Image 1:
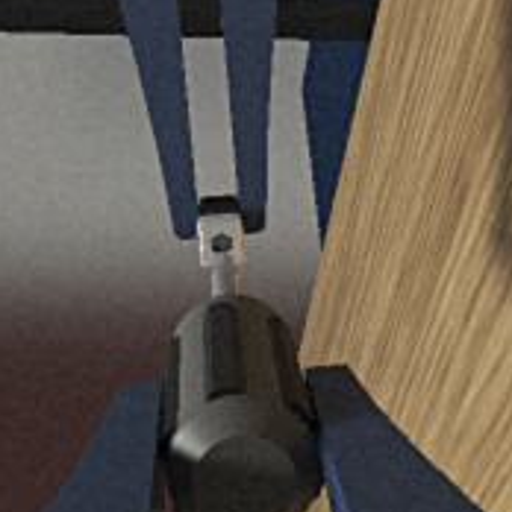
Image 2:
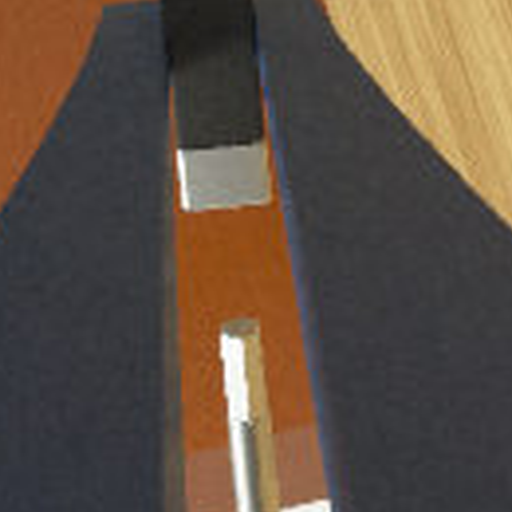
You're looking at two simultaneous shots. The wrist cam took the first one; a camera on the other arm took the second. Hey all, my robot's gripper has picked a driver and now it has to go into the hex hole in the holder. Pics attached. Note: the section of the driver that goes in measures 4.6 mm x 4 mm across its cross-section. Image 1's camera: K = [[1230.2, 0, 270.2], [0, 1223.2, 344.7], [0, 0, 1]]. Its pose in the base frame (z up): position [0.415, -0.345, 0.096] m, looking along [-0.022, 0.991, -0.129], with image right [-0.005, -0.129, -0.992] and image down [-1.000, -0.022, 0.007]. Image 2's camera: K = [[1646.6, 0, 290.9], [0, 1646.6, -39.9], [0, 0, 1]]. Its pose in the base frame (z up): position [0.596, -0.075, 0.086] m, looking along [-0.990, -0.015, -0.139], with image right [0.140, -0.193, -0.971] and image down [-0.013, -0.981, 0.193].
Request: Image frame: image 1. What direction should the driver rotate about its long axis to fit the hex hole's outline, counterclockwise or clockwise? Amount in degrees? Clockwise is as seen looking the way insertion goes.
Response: Can't tell exactly from this view: somewhere between 13° clockwise and 18° counterclockwise. A closer look or another angle would help.
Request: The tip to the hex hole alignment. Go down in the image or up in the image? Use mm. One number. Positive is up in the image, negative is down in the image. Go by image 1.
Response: 0.0
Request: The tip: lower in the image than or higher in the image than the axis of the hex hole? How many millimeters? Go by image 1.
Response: 0.0 mm
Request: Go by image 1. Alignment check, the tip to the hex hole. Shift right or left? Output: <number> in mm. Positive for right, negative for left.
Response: 0.0
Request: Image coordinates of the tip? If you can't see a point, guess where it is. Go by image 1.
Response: [223, 262]
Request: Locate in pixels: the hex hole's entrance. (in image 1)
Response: [221, 243]
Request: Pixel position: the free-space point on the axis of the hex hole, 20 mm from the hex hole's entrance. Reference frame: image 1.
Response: [224, 268]
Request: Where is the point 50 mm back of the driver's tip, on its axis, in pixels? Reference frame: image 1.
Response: [231, 343]
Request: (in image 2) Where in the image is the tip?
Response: [239, 326]
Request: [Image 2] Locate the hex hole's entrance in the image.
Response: [225, 189]
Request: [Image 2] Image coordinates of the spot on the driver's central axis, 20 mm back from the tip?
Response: [256, 492]
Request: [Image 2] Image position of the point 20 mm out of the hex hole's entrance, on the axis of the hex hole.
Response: [243, 363]
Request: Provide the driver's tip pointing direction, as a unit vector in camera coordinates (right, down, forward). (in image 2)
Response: [-0.08, -0.95, -0.29]
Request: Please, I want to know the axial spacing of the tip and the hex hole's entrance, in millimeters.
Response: 15.6 mm
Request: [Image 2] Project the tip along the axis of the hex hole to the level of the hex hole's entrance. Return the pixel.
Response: [225, 189]
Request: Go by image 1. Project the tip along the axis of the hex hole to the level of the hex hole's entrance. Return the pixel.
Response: [221, 243]
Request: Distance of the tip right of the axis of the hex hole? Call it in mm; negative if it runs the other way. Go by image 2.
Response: 0.0
